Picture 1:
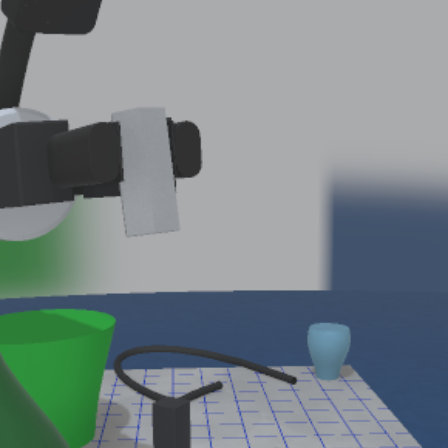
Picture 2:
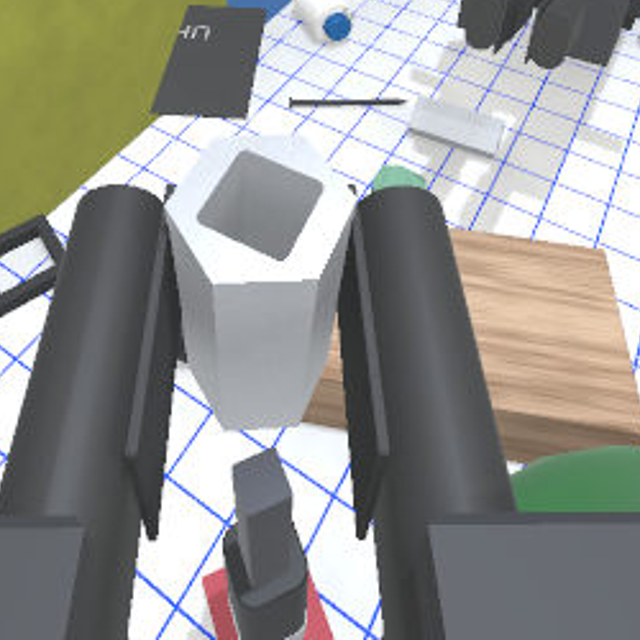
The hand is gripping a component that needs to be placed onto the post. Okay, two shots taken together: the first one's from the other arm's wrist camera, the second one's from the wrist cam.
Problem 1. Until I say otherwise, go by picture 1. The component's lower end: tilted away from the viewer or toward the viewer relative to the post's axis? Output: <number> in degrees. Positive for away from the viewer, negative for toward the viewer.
-5
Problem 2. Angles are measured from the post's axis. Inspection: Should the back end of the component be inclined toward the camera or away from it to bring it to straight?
The back end should be inclined 5° toward the camera.
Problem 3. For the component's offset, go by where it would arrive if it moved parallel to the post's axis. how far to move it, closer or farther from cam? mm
closer, 5 mm
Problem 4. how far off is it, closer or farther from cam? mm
farther, 5 mm
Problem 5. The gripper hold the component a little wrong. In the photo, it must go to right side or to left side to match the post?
Right side
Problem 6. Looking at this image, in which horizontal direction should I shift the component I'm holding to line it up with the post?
To the right.
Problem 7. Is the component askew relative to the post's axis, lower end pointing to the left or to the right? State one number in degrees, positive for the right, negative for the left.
5
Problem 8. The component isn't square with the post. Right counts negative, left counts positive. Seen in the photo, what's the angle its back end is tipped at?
5°
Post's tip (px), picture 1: (170, 402)
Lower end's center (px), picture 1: (152, 233)
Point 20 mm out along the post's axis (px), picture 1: (169, 343)
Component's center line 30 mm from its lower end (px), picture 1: (141, 141)
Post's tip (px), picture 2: (261, 480)
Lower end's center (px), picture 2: (258, 363)
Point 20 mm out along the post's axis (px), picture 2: (259, 430)
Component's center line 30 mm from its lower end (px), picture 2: (260, 251)
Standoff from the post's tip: 55 mm
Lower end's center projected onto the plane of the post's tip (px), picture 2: (265, 522)
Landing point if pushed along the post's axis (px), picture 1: (157, 397)
